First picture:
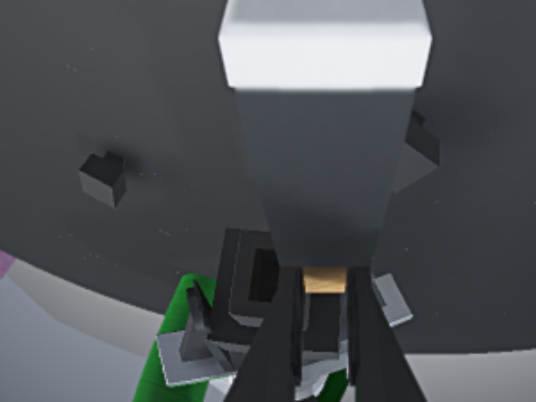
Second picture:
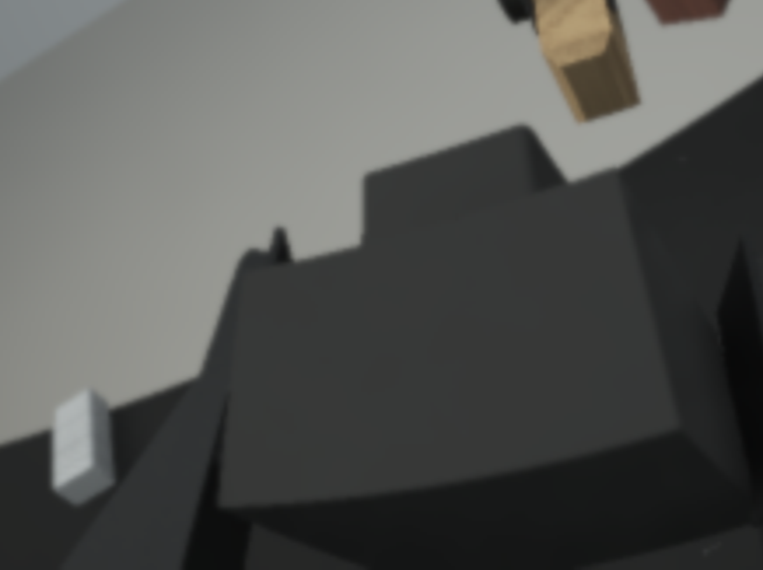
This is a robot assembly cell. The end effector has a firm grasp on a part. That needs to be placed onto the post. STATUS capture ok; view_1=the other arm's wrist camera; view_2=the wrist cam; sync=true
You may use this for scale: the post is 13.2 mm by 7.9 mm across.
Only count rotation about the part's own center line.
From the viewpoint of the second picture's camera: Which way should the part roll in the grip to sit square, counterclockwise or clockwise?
clockwise
